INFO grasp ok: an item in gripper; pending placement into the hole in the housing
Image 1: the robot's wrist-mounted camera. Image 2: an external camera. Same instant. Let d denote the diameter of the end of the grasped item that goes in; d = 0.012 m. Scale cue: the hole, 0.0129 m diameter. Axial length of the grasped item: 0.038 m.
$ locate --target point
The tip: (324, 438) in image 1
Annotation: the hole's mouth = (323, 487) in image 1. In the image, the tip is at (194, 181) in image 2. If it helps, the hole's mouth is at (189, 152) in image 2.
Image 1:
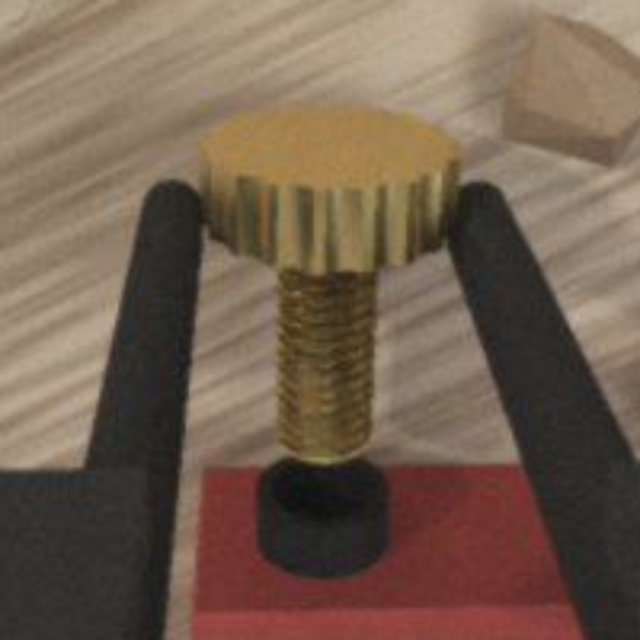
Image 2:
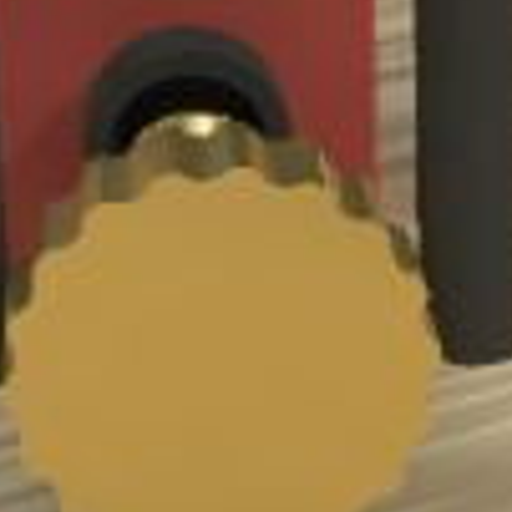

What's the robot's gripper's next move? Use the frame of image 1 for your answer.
It's lined up and straight, so guide it straight in.
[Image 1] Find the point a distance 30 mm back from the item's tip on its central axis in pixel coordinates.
(329, 211)
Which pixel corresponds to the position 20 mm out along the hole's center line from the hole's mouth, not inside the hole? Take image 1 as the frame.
(327, 345)
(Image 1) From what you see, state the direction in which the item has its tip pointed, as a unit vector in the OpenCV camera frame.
[-0.03, 0.93, 0.37]
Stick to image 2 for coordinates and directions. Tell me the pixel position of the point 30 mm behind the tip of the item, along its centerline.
(215, 328)
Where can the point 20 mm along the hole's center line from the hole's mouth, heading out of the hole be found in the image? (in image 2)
(201, 240)
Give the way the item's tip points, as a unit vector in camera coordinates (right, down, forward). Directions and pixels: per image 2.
[-0.06, -0.36, 0.93]
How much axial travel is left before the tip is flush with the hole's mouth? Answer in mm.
7 mm
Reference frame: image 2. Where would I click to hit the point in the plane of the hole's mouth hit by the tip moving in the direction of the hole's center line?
(190, 152)
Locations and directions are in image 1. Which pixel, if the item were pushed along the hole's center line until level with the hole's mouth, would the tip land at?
(322, 488)
